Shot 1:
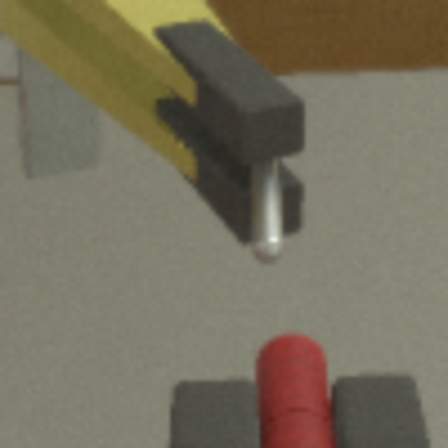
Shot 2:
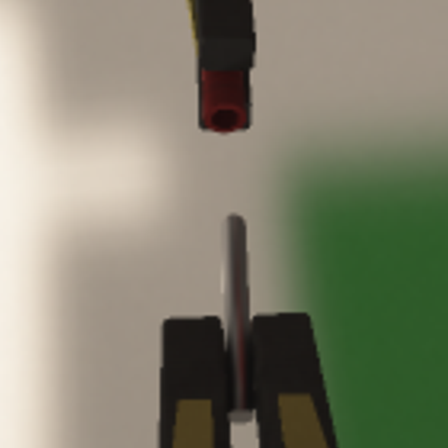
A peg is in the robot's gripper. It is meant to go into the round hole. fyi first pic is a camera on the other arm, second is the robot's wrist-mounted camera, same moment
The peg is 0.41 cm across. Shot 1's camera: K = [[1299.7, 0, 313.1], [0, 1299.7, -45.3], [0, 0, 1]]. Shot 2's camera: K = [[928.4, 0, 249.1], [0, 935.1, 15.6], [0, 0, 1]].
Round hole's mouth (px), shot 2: (225, 119)
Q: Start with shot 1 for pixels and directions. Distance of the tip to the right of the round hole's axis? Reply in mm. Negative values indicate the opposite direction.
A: -2
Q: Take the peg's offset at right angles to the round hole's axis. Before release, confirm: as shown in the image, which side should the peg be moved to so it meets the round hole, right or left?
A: Right
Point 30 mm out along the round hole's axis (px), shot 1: (280, 232)
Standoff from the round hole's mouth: 24 mm
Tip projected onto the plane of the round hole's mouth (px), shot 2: (226, 112)
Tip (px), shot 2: (233, 216)
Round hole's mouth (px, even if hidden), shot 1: (290, 364)
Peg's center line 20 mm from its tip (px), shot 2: (237, 324)
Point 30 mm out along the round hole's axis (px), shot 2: (233, 252)
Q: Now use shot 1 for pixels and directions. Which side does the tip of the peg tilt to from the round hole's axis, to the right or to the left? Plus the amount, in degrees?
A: 0°
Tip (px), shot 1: (268, 257)
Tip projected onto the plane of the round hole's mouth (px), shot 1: (275, 366)
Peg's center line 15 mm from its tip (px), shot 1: (266, 200)
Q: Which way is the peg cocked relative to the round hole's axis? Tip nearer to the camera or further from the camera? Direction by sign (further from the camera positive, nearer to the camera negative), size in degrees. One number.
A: 1
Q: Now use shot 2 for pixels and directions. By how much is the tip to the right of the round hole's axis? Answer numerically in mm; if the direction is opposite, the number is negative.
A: 0
